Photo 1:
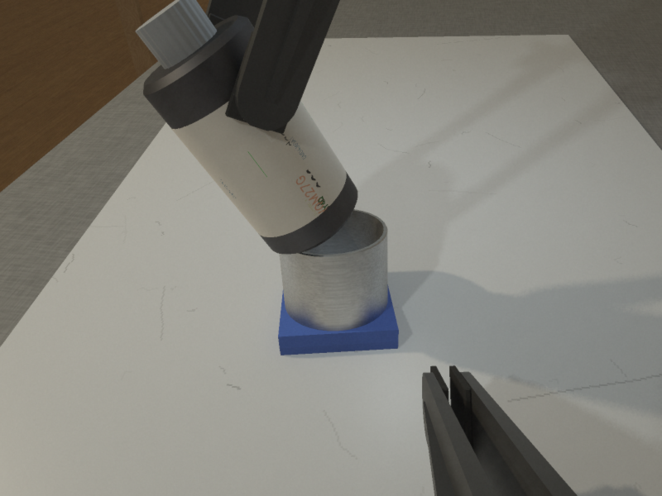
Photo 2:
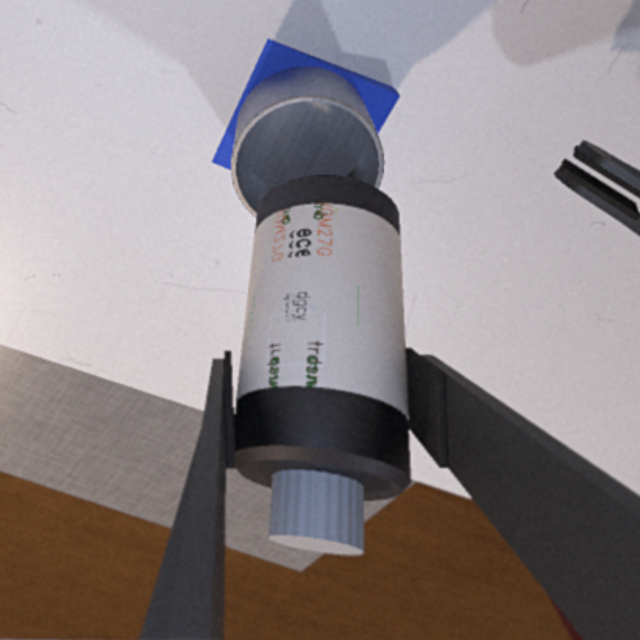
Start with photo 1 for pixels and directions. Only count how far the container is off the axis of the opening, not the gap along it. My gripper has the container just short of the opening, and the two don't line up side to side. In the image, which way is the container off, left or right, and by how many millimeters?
Left, 6 mm
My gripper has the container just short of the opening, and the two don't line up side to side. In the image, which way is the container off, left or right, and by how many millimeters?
Left, 6 mm
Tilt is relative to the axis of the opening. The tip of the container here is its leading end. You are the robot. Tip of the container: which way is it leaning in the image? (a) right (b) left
a
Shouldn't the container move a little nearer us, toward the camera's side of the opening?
No
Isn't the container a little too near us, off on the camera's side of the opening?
Yes
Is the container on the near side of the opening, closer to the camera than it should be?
Yes
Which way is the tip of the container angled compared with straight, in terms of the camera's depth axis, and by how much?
Away from the camera, 8.4°
